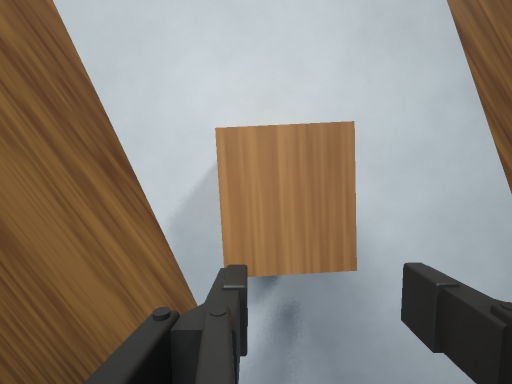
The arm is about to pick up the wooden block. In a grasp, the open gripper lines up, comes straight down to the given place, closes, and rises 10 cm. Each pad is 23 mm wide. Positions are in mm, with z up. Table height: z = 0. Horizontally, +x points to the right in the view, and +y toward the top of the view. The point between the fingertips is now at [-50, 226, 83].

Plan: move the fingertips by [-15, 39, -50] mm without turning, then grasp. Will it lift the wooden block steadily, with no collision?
Yes
